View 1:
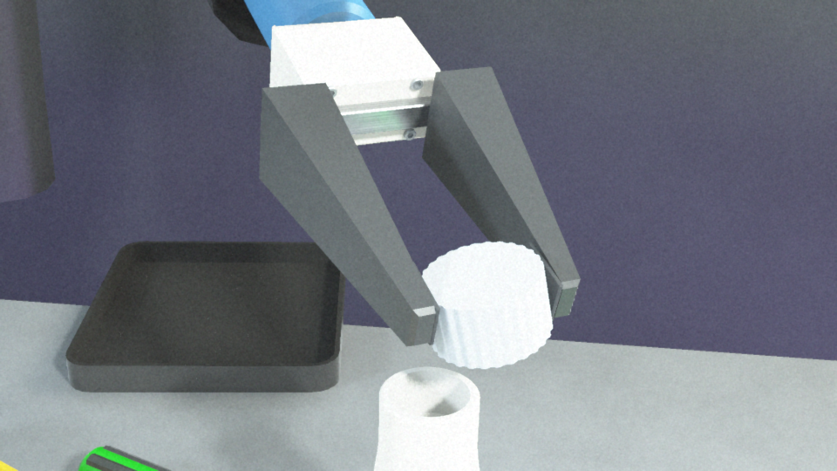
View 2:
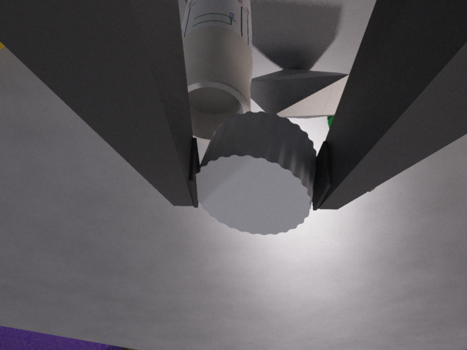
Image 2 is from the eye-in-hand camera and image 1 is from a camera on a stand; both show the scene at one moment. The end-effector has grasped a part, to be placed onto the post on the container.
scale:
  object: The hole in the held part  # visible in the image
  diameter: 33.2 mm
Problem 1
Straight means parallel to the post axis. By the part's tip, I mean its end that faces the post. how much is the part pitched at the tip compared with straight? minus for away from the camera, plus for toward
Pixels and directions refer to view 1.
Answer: -5°
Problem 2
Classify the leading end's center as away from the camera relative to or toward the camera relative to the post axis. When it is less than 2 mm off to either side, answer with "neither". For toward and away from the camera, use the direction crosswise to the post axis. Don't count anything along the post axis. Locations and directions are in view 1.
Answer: away
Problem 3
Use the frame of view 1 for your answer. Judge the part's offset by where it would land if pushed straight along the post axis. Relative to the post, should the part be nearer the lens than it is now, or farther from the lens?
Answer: Nearer
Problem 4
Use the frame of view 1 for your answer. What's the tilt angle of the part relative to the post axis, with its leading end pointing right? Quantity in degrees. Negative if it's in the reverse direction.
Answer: 12
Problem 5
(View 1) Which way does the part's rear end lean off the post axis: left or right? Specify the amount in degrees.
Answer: left, 12 degrees
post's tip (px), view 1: (429, 393)
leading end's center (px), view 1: (491, 331)
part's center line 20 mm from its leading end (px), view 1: (481, 277)
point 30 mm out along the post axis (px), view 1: (432, 309)
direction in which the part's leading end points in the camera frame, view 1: [0.19, 0.86, 0.48]
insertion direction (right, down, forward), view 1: [-0.03, 0.90, 0.42]
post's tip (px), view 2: (210, 115)
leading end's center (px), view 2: (262, 154)
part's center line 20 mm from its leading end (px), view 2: (251, 197)
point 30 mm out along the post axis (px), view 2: (205, 172)
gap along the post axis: 19.3 mm
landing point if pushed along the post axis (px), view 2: (260, 119)
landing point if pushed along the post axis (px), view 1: (487, 383)
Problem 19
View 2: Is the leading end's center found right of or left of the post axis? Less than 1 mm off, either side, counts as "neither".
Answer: right
